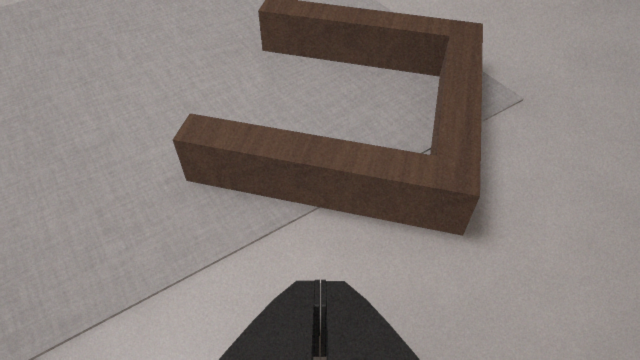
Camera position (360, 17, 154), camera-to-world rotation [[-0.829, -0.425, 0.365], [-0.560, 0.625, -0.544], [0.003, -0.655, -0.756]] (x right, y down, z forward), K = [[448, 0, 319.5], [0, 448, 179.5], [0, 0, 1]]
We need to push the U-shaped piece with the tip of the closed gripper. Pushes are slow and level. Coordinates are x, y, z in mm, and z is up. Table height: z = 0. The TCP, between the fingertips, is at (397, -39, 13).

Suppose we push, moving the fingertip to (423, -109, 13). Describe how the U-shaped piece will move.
It slides along with almost no turn.
